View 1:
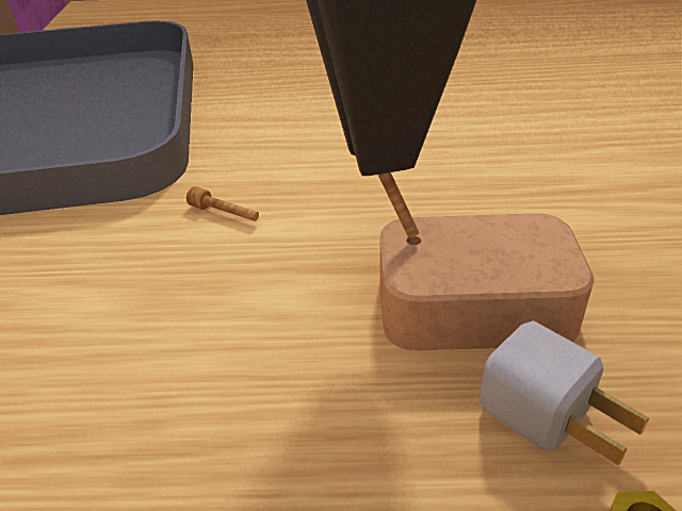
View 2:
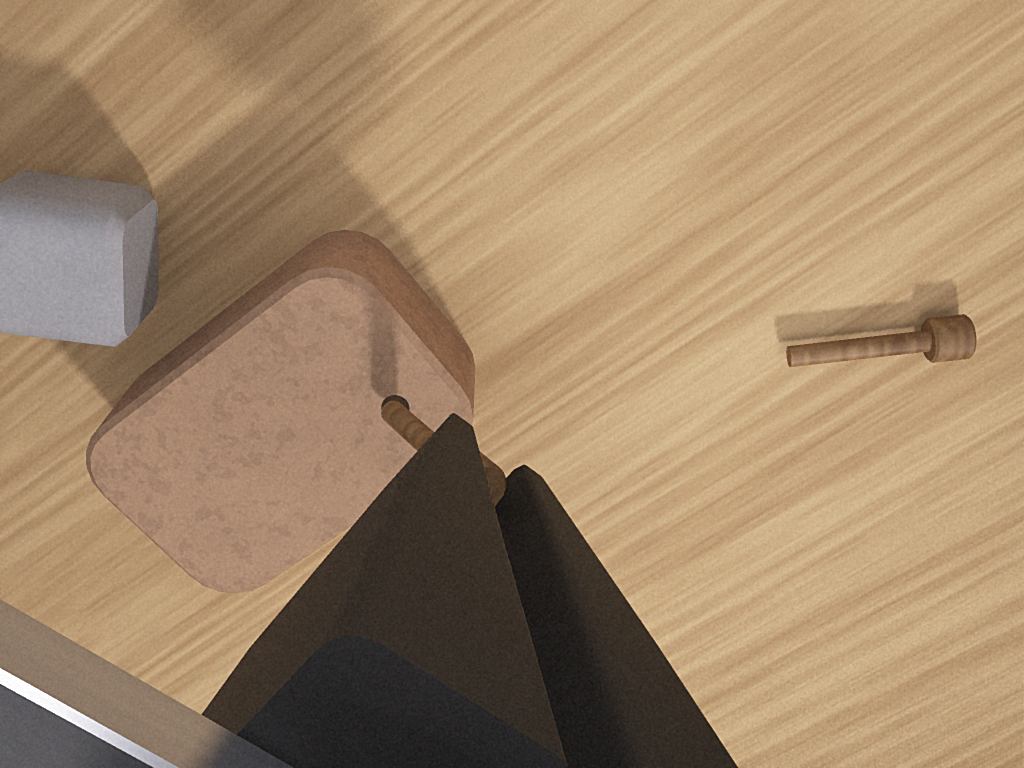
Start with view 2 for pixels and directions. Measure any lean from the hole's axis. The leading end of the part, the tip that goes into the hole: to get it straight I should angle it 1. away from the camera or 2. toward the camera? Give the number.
2

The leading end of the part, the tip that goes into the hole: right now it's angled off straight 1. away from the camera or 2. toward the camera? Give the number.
1

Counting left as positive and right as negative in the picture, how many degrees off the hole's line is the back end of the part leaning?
-26°

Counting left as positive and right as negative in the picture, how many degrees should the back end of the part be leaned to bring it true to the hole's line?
26°

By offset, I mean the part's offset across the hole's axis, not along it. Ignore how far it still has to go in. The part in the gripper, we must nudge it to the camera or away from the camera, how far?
Away from the camera, 0.7 mm.

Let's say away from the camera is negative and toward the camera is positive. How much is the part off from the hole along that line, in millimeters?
+0.7 mm
